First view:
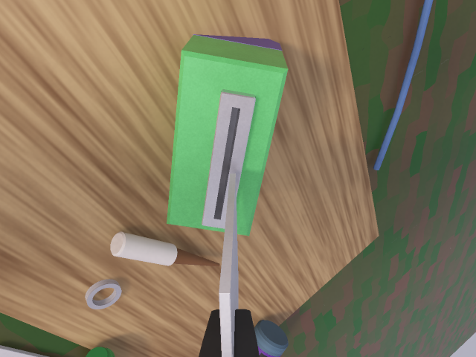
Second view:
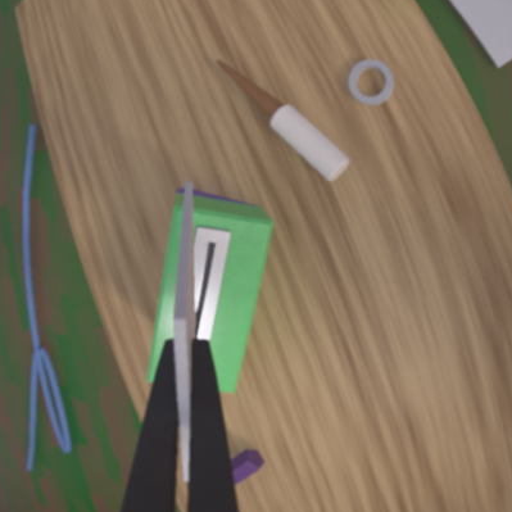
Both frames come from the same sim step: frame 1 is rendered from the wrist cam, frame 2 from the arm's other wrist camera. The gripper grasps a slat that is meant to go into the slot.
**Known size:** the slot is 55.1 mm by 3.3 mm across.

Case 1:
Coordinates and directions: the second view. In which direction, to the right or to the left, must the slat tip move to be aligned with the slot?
right
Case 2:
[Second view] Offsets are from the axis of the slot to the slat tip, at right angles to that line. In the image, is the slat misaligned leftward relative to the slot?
Yes
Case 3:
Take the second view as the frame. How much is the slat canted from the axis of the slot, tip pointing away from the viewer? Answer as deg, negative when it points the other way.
-11
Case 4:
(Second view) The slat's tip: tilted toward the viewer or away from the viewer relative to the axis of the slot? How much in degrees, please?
toward, 11°
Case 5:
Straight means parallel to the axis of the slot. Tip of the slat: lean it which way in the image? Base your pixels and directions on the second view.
Left
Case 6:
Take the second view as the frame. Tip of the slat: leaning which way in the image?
Right
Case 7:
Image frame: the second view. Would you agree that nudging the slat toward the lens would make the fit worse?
Yes
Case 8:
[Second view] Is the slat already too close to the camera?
Yes
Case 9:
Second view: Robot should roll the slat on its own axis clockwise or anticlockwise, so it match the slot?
clockwise
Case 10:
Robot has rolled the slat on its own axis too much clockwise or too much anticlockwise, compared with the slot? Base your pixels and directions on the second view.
anticlockwise
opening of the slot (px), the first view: (225, 168)
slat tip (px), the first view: (234, 231)
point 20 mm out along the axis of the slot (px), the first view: (222, 193)
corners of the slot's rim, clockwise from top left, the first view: (232, 107), (240, 108), (220, 219), (213, 218)
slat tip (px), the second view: (190, 249)
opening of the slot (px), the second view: (200, 305)
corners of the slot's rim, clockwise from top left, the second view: (208, 241), (216, 242), (193, 362), (185, 361)
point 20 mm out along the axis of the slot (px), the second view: (201, 326)
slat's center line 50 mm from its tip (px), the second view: (187, 331)
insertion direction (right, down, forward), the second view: [-0.01, -0.13, 0.99]
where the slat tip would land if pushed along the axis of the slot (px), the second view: (190, 243)
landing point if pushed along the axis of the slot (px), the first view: (235, 218)
